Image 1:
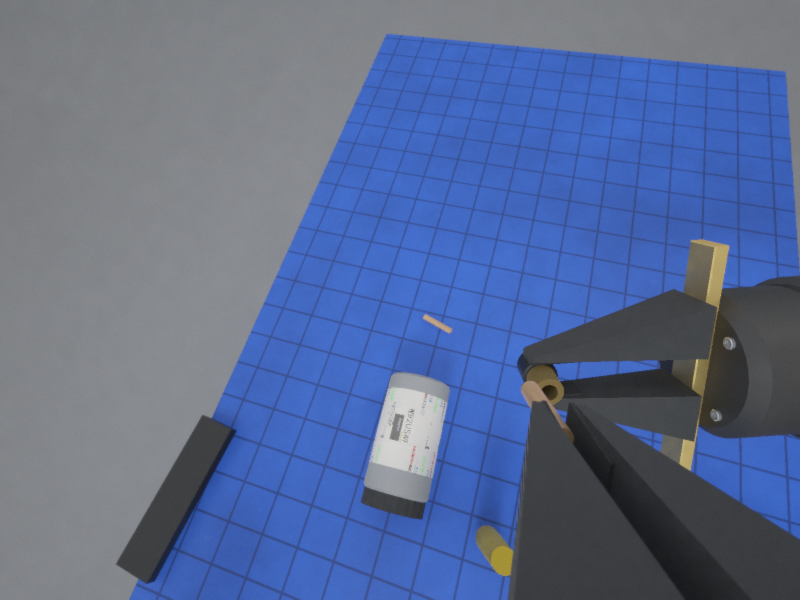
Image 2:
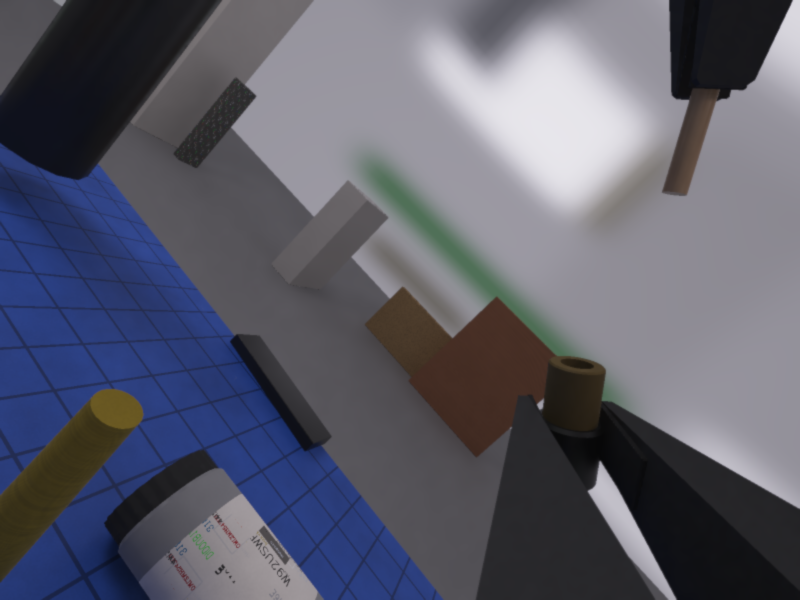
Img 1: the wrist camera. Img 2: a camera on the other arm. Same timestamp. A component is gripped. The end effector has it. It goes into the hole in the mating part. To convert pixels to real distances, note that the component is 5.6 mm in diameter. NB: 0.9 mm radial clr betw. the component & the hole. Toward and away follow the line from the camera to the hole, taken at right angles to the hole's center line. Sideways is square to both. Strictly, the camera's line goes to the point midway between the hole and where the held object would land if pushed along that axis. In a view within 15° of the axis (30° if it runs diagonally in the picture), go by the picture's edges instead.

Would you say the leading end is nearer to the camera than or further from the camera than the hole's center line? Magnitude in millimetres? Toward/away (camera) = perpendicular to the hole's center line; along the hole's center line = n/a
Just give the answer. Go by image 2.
Further, 27.0 mm
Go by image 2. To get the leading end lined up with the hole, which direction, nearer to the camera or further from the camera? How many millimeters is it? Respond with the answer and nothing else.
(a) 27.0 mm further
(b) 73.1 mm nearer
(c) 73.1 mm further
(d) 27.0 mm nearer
d
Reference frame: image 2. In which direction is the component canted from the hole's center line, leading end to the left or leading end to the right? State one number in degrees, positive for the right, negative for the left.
-7
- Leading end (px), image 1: (529, 389)
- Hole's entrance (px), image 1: (549, 392)
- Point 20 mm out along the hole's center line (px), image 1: (563, 419)
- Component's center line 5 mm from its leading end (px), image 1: (534, 395)
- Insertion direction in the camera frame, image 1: [0.06, -0.29, 0.95]
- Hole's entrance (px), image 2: (576, 363)
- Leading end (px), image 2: (674, 193)
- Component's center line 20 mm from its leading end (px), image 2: (699, 111)
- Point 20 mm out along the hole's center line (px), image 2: (588, 278)
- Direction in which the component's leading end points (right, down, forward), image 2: [-0.18, 0.96, 0.20]
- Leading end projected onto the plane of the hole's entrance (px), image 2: (647, 349)
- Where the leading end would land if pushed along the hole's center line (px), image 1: (506, 338)
